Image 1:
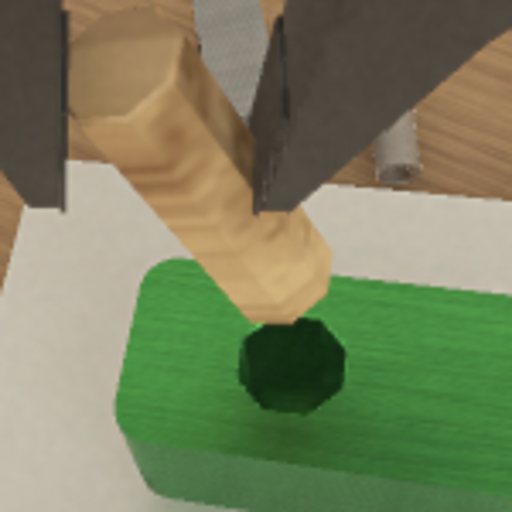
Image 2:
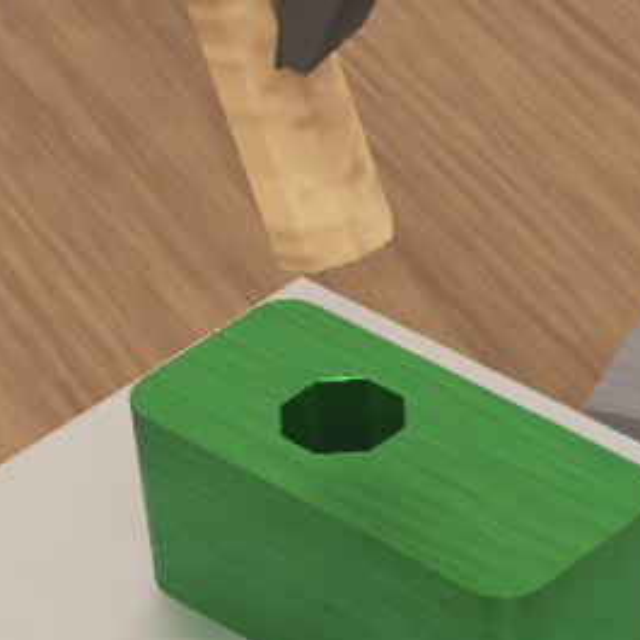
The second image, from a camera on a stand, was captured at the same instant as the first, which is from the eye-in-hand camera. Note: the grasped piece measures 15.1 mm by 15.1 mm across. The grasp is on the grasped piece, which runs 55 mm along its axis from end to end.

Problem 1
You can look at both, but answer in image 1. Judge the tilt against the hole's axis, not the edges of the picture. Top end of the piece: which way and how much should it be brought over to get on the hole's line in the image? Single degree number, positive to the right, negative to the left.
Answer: 16.6°
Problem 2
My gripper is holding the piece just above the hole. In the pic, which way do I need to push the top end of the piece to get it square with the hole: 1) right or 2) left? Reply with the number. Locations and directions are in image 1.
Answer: 1
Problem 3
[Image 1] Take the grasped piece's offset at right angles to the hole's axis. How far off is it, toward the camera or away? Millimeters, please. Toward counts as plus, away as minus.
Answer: -3.5 mm
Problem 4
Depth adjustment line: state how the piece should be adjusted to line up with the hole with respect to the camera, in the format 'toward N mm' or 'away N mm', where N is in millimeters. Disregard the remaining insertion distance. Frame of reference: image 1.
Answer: toward 3.5 mm
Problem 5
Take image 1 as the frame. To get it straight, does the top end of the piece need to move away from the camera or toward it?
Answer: Toward
